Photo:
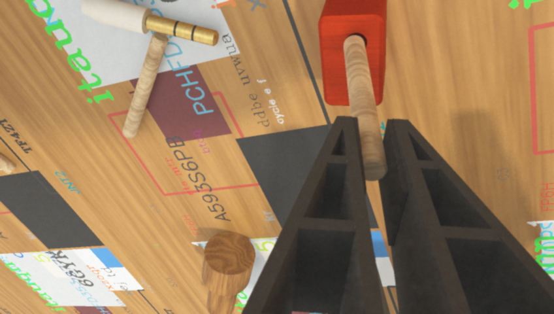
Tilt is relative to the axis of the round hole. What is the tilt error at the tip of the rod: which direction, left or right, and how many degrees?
Left, 9°
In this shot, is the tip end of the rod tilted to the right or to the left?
It's tilted to the left.
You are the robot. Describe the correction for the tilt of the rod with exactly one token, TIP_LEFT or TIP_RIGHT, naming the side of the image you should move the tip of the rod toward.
TIP_RIGHT
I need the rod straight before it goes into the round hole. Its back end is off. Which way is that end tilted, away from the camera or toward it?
Toward the camera.
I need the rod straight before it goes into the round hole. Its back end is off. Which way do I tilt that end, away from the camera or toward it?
Away from the camera.
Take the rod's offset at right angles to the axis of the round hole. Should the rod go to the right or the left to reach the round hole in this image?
The right
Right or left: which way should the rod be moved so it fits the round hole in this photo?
right
